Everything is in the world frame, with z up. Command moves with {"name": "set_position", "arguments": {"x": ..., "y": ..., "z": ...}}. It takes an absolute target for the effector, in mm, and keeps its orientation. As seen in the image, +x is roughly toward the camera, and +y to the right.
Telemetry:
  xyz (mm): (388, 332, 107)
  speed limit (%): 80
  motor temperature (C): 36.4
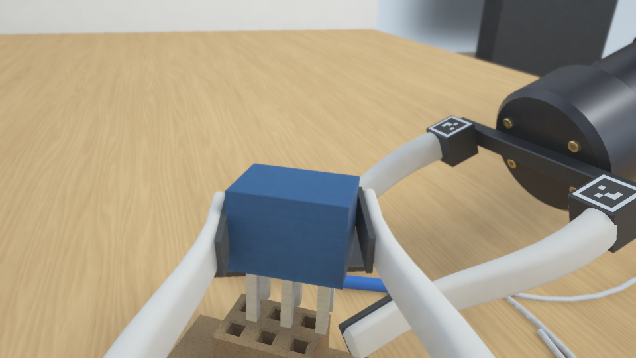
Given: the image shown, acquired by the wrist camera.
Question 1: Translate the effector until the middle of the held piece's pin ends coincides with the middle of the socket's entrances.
{"name": "set_position", "arguments": {"x": 385, "y": 326, "z": 100}}
